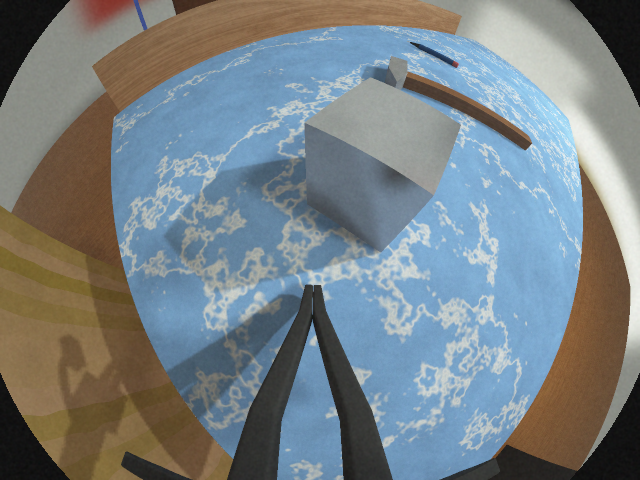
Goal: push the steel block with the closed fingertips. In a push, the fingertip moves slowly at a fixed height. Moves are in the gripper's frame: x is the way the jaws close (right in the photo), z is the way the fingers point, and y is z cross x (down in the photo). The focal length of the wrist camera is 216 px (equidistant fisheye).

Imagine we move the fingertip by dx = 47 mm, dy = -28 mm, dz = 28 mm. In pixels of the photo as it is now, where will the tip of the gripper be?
[389, 229]

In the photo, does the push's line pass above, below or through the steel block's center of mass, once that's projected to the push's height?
Below it

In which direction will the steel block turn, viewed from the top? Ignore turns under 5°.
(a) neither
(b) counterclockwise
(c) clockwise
b

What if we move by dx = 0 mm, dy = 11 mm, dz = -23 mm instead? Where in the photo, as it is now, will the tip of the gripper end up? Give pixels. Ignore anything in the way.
[312, 336]

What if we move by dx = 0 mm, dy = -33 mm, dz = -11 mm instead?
[314, 246]

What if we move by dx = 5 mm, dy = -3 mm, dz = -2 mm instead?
[321, 289]

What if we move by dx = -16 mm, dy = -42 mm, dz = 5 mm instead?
[281, 214]
